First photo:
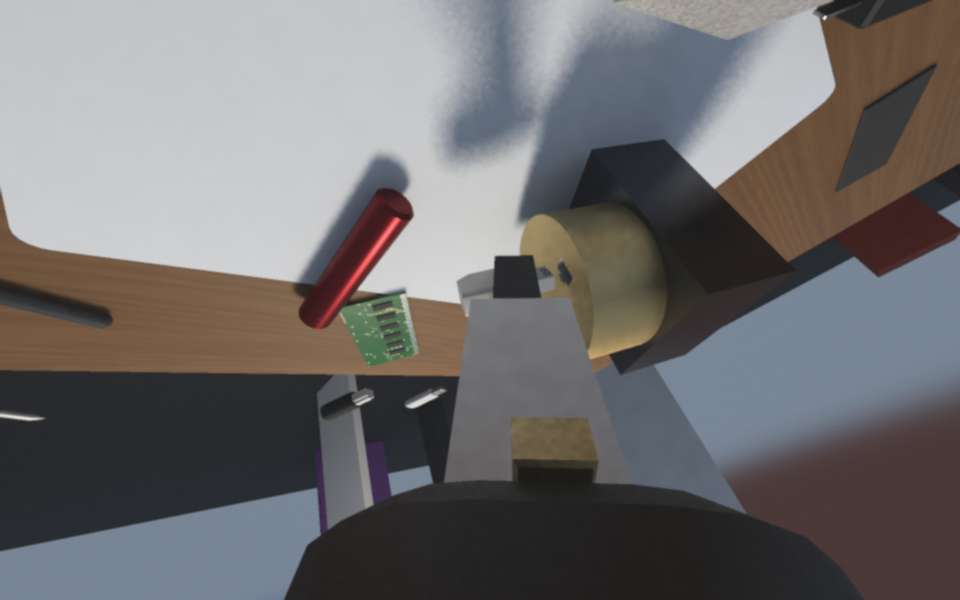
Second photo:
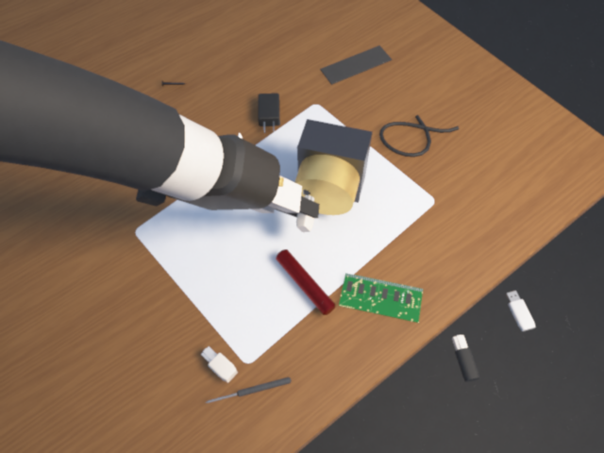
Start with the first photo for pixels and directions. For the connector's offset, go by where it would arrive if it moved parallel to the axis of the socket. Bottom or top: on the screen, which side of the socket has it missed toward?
bottom

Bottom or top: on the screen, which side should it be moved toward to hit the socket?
top

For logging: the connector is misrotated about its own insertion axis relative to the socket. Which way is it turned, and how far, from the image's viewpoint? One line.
counterclockwise 28 degrees

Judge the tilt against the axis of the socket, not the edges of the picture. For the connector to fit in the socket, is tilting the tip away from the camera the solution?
Yes

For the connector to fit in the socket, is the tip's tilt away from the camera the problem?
No

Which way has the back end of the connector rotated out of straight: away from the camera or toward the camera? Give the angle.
Away from the camera, 6°

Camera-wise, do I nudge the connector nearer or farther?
nearer
